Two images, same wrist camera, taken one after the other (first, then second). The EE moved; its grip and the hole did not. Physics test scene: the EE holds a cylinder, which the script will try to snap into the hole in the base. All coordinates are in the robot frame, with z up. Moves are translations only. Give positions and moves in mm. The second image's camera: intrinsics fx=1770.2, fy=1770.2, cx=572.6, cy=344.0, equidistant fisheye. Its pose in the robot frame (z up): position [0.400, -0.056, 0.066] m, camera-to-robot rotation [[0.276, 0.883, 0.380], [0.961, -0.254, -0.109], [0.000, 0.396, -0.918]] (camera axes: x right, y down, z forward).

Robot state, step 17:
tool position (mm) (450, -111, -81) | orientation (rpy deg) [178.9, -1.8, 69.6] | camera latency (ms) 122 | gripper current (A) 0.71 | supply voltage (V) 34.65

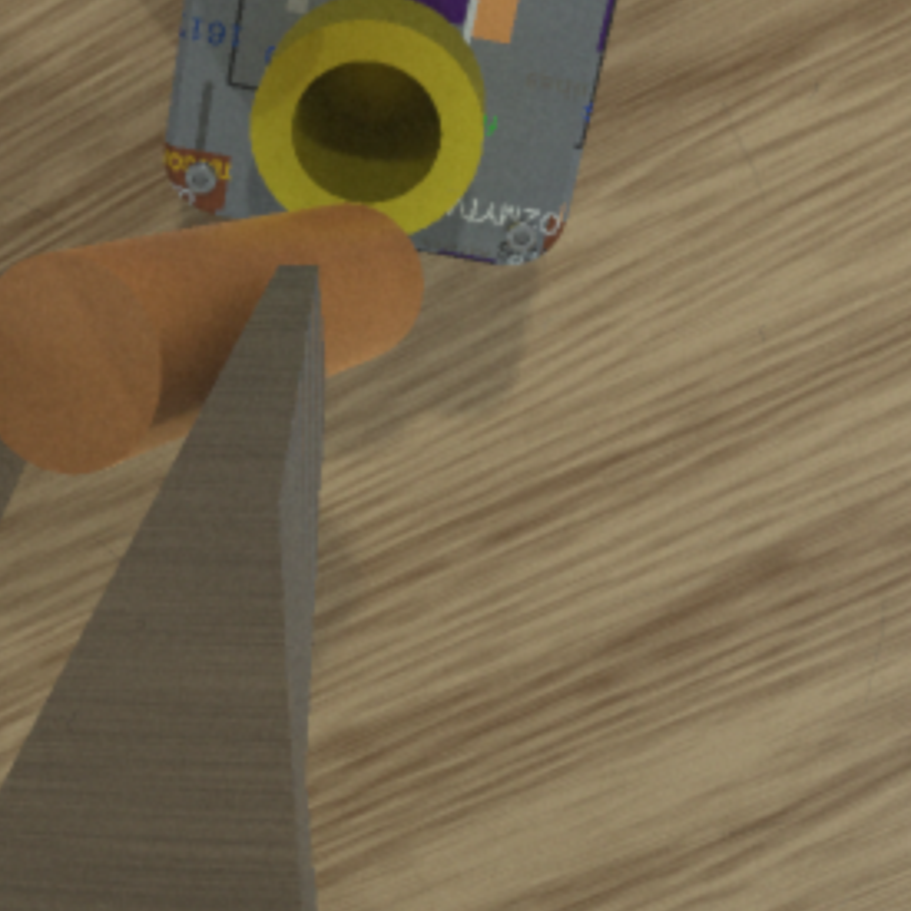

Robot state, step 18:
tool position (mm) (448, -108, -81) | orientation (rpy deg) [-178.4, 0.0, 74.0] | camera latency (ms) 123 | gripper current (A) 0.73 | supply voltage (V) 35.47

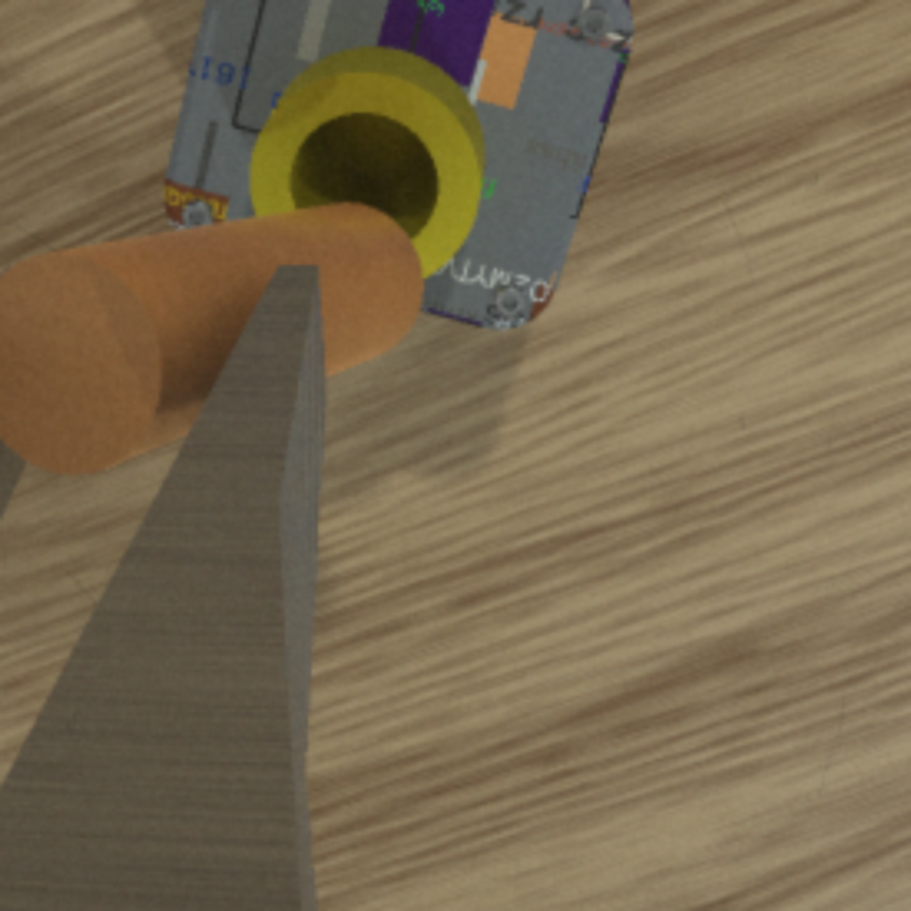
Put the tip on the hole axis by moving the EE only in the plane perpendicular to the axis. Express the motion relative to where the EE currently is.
(-5, 1, 0)
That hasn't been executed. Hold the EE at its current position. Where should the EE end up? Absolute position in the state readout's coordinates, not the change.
(448, -108, -81)
